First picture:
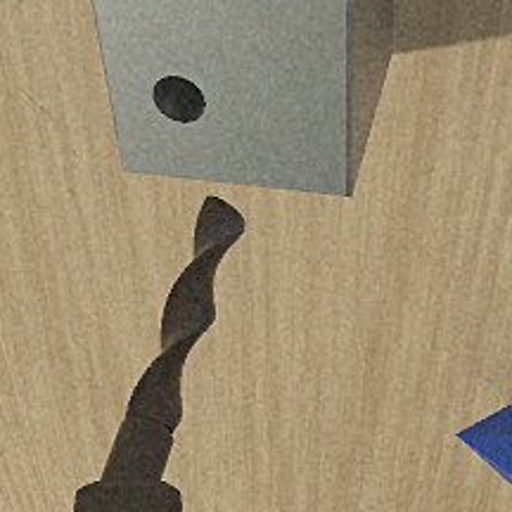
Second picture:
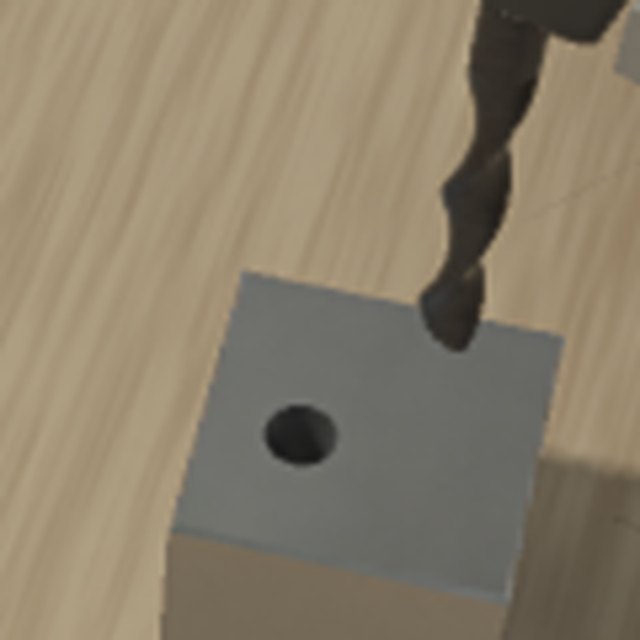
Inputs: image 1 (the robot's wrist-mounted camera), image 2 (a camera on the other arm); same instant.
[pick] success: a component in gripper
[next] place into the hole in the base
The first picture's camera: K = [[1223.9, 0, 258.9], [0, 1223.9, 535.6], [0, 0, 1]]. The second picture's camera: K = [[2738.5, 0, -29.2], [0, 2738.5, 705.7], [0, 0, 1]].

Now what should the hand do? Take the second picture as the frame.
Move the component 1.09 cm left. Then push it straight in.
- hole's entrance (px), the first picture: (179, 99)
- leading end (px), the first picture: (225, 211)
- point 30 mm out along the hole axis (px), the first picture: (108, 268)
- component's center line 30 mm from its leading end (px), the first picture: (155, 408)
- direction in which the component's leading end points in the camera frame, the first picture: [0.22, -0.81, 0.54]
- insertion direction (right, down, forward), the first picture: [0.23, -0.82, 0.53]
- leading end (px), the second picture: (444, 330)
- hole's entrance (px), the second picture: (301, 435)
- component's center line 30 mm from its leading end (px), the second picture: (498, 89)
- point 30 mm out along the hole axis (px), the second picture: (330, 229)
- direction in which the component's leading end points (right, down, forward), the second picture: [0.01, 0.50, 0.87]
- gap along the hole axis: 1.92 cm
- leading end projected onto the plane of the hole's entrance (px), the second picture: (417, 456)
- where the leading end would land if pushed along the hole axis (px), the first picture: (263, 105)
